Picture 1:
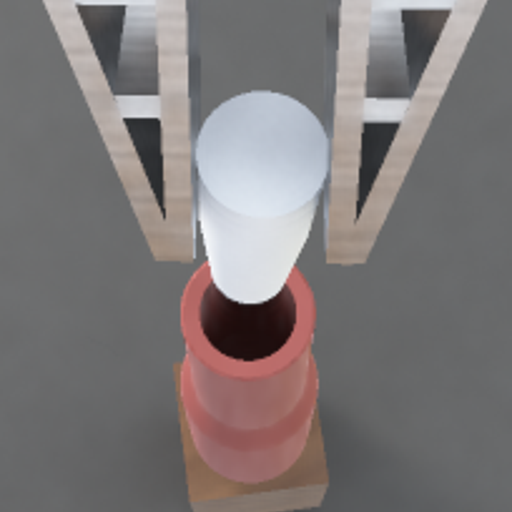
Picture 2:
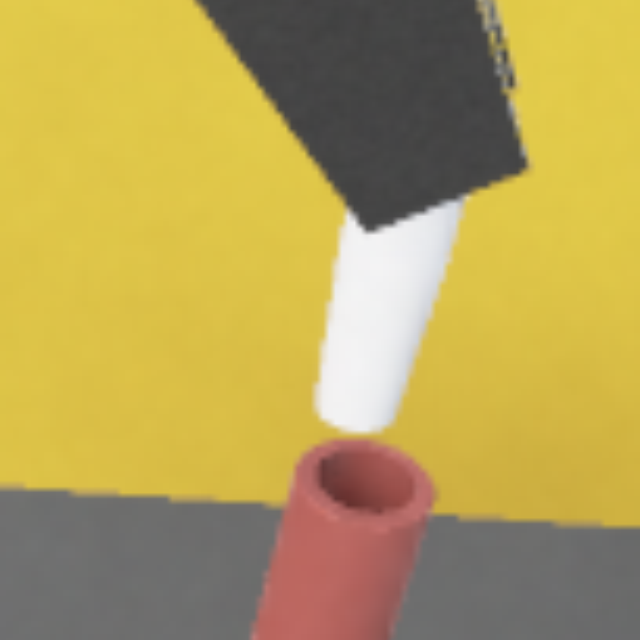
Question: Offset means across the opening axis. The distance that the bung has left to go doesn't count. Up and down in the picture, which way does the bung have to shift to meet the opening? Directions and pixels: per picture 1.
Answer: Down
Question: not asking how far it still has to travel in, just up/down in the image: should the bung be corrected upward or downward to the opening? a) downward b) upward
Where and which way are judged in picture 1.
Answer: a
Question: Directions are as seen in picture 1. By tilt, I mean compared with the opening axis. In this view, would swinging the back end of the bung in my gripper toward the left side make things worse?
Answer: No
